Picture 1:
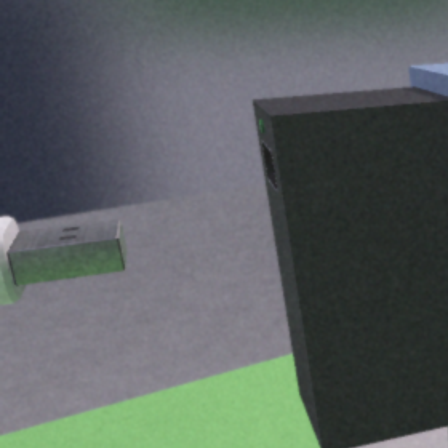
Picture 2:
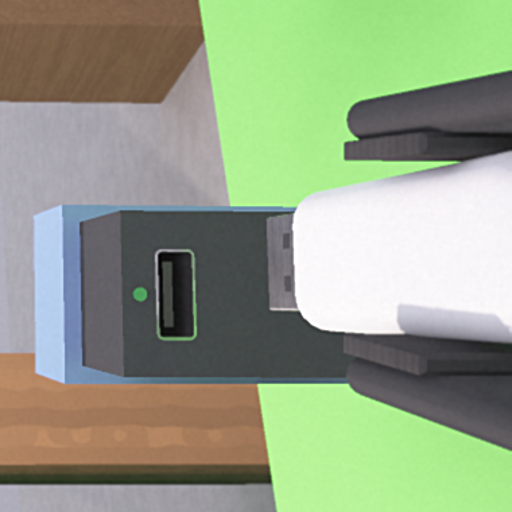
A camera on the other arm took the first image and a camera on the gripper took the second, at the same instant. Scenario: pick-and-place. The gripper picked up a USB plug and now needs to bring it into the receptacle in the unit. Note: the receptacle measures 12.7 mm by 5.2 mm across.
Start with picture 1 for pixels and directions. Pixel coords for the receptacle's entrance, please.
(269, 165)
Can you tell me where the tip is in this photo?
(123, 243)
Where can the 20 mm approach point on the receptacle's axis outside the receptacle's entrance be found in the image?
(109, 182)
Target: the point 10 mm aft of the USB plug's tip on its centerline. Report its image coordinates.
(34, 255)
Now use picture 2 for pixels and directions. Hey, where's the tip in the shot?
(284, 263)
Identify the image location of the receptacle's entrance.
(175, 294)
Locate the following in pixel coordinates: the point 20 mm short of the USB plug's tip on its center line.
(366, 258)
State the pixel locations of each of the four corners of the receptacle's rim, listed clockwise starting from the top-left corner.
(157, 251), (191, 251), (194, 337), (159, 337)
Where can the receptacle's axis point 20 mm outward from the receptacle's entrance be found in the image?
(229, 294)
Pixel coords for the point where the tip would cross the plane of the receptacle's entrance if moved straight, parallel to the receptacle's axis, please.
(224, 267)
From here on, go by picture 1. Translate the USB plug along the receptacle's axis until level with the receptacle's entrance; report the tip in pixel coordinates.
(281, 223)
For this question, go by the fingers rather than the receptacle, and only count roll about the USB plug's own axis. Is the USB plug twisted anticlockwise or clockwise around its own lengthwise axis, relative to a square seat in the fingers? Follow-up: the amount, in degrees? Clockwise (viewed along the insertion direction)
0 deg
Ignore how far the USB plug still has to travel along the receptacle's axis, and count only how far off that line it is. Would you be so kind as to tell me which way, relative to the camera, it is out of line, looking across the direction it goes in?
Toward the camera
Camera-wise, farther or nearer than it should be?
Nearer
